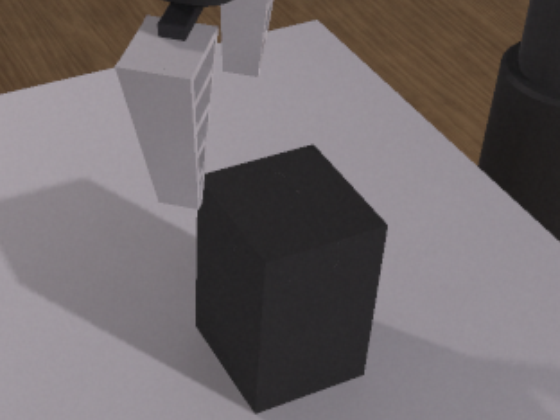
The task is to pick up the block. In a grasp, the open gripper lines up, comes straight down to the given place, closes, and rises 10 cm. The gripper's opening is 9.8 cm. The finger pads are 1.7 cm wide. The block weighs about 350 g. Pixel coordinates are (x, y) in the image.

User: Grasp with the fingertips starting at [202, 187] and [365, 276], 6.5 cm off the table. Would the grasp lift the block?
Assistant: No
